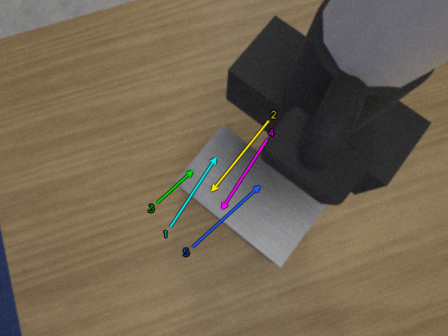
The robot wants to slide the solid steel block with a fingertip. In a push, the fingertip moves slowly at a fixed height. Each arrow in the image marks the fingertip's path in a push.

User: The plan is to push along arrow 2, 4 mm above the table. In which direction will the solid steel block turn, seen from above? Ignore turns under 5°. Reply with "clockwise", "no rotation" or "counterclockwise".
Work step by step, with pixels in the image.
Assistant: The push goes from [268, 121] to [212, 190].
In the image, it goes mostly down.
The center of mass is at [247, 196].
The push's line passes left of the center of mass.
Pushing down, left of the center of mass, turns it counterclockwise.
Answer: counterclockwise
